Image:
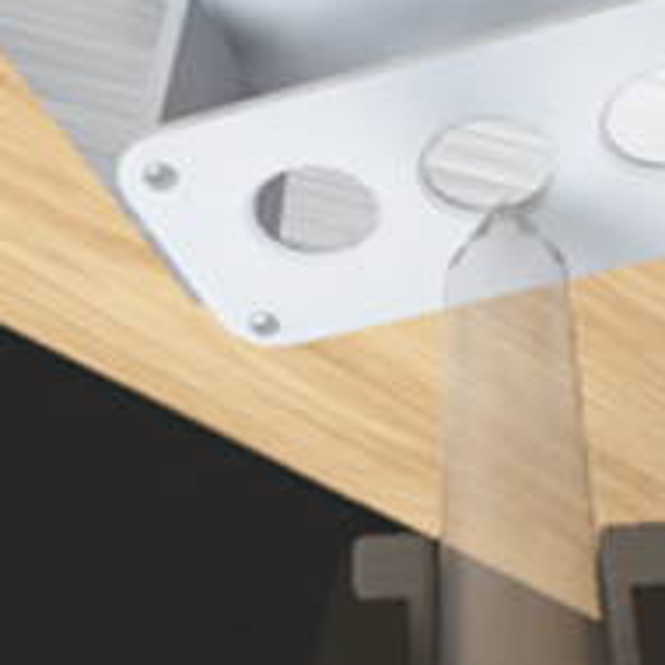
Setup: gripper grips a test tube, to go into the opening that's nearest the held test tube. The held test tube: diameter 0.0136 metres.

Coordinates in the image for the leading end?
[504, 212]
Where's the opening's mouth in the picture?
[490, 172]
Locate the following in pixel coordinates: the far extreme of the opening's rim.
[492, 217]
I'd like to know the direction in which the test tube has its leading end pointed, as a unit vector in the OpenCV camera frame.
[-0.01, -0.57, 0.82]
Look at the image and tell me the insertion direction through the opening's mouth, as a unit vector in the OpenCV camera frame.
[-0.03, -0.68, 0.73]
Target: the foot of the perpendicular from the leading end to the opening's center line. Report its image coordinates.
[490, 182]
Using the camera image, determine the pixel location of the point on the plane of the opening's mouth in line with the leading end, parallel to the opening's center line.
[503, 202]
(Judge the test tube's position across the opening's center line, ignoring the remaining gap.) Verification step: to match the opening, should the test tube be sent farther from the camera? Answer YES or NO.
NO
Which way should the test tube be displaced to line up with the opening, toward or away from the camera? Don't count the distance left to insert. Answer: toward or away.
toward
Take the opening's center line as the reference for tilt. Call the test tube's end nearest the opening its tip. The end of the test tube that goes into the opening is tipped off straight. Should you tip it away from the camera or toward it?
toward
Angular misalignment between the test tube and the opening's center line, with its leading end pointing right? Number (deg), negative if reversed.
1
